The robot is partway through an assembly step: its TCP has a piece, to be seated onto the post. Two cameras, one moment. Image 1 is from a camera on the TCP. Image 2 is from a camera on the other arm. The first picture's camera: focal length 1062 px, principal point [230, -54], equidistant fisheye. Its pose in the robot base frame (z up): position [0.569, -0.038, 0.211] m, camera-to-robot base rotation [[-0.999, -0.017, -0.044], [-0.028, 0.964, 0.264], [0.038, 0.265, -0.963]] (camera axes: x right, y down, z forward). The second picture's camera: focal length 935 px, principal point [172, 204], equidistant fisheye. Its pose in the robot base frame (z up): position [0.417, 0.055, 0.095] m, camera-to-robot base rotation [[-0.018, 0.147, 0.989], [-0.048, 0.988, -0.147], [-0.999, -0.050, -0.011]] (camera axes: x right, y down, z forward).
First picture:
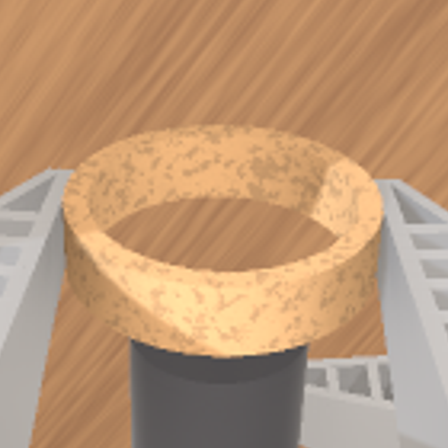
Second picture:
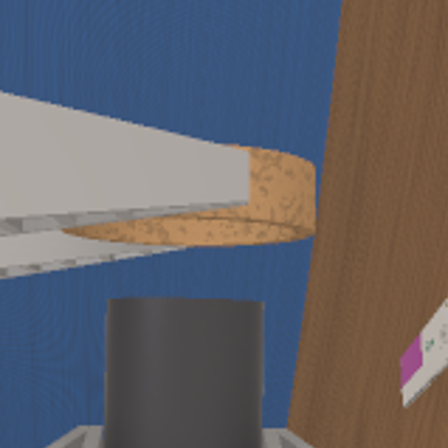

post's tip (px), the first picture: [219, 326]
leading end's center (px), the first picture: [221, 261]
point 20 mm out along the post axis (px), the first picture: [222, 202]
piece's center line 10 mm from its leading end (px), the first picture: [223, 197]
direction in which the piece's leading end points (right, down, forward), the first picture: [-0.03, 0.96, 0.29]
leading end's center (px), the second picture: [186, 233]
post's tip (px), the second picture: [185, 301]
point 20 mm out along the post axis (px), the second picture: [187, 176]
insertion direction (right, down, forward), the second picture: [-0.02, 0.99, -0.15]
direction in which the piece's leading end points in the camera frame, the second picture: [-0.02, 0.99, -0.15]
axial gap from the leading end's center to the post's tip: 10.9 mm
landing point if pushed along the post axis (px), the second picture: [185, 301]
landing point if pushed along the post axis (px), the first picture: [219, 326]
